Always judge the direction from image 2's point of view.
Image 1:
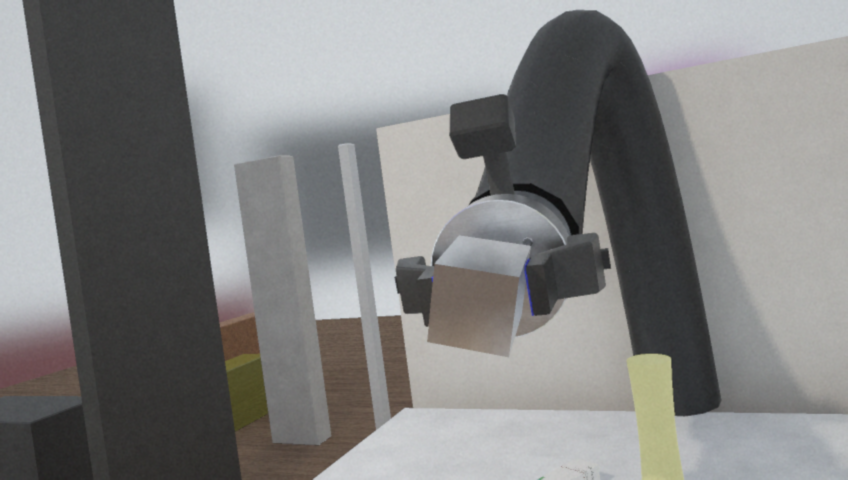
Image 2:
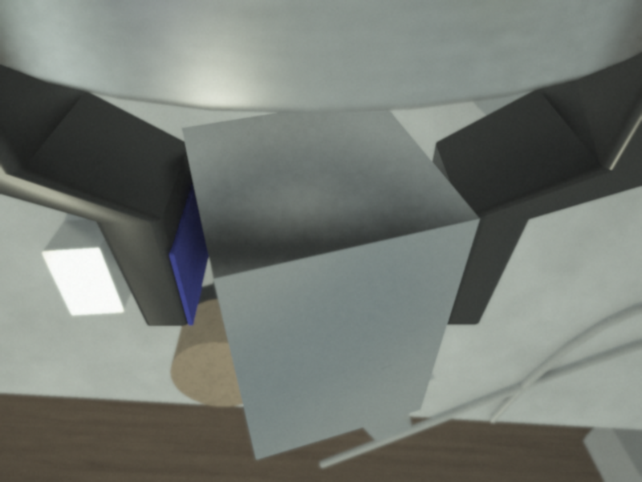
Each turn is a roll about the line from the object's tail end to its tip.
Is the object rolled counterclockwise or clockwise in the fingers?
Counterclockwise
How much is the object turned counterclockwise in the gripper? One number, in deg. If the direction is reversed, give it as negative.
17
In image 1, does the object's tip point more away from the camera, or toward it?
Toward
